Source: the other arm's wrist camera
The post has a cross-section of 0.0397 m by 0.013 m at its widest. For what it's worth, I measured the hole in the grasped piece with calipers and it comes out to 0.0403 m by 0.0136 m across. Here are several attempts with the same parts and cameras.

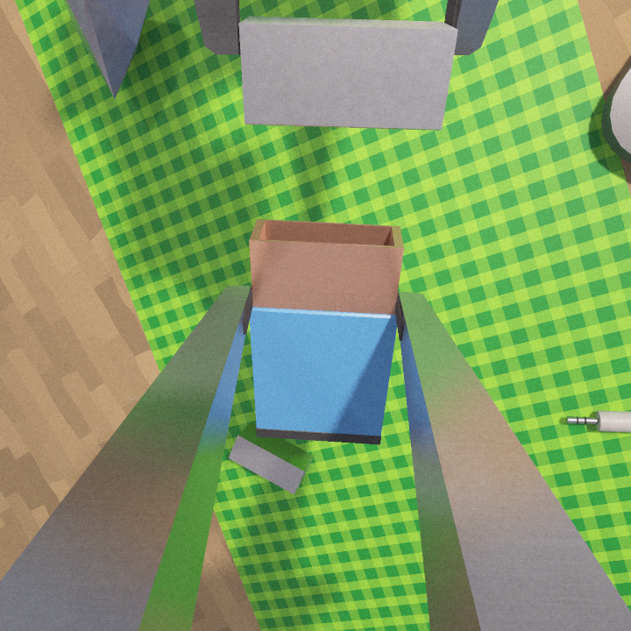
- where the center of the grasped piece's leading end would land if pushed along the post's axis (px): (336, 233)
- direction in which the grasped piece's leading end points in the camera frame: [-0.02, 0.82, 0.58]
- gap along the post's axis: 29.2 mm

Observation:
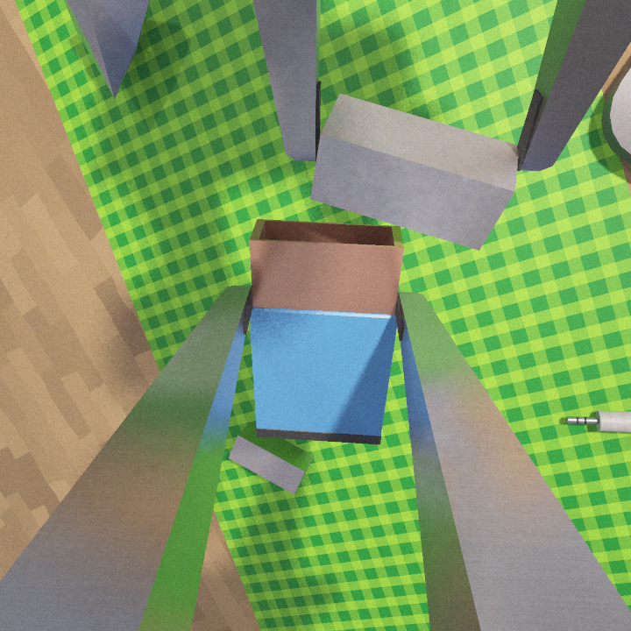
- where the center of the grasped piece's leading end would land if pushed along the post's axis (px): (395, 236)
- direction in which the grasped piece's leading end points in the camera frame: [-0.13, 0.55, 0.83]
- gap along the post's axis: 9.2 mm

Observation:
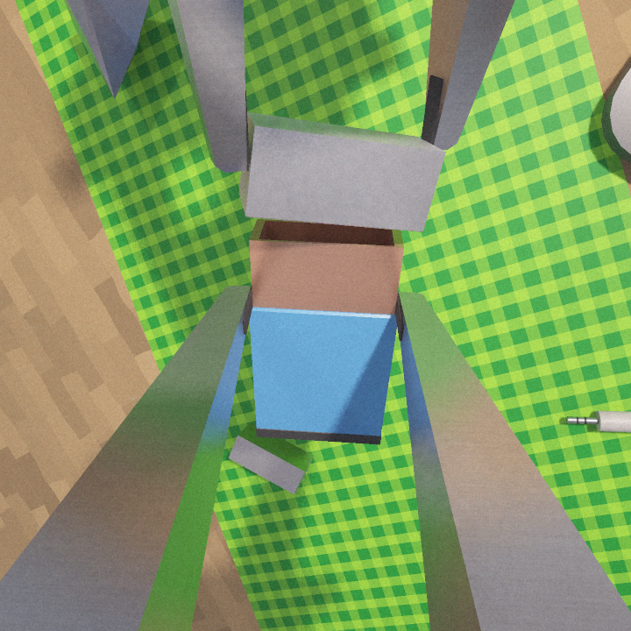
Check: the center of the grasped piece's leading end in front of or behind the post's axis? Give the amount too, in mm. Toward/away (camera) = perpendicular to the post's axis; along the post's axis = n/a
in front, 6.9 mm
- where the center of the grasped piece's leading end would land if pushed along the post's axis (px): (328, 244)
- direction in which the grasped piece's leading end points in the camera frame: [-0.17, 0.86, 0.48]
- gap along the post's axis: 8.6 mm

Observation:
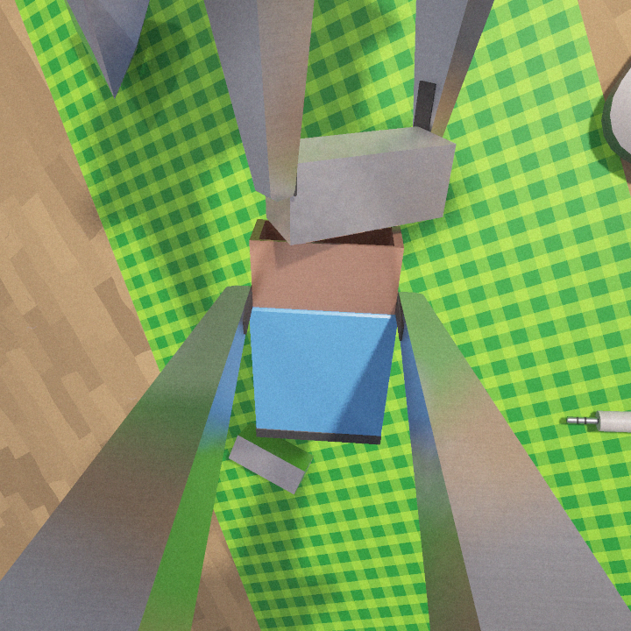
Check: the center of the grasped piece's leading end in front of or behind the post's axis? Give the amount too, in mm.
in front, 0.3 mm
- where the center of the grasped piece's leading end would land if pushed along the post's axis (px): (354, 234)
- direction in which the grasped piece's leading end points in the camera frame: [-0.02, 0.82, 0.58]
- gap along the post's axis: 4.6 mm

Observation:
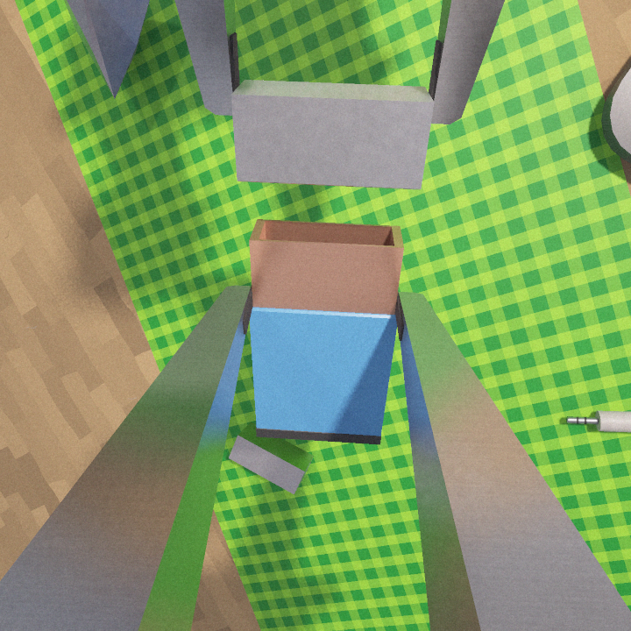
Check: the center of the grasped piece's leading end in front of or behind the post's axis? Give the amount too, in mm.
0.0 mm
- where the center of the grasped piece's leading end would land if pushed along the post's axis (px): (327, 232)
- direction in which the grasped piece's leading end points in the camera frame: [-0.02, 0.82, 0.58]
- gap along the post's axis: 16.0 mm

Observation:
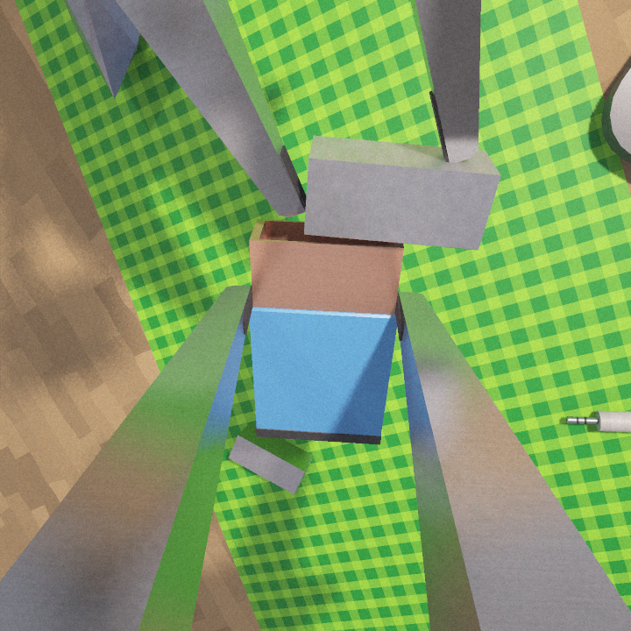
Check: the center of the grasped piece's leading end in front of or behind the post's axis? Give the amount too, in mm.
in front, 0.6 mm
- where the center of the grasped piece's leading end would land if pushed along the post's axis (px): (387, 237)
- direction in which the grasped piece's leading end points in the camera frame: [-0.07, 0.80, 0.60]
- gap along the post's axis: 2.9 mm

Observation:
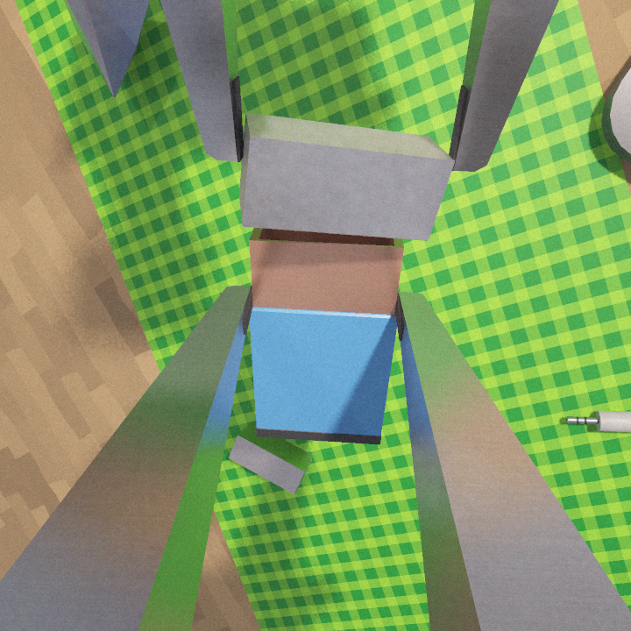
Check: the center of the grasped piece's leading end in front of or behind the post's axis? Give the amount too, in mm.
in front, 11.6 mm
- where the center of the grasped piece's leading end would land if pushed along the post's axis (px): (330, 253)
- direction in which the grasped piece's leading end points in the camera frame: [-0.17, 0.80, 0.58]
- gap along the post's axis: 9.5 mm

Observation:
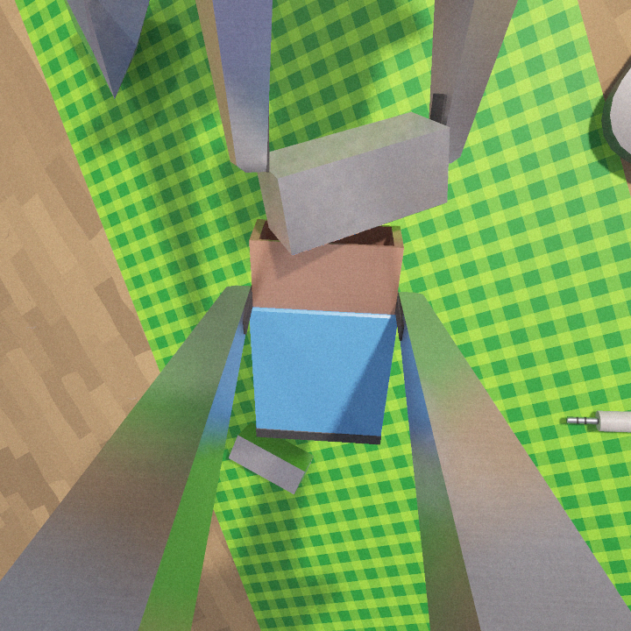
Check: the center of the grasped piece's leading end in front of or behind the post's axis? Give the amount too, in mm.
in front, 1.1 mm
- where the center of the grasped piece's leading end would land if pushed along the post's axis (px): (355, 236)
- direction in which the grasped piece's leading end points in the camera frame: [0.13, 0.78, 0.61]
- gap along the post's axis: 5.7 mm
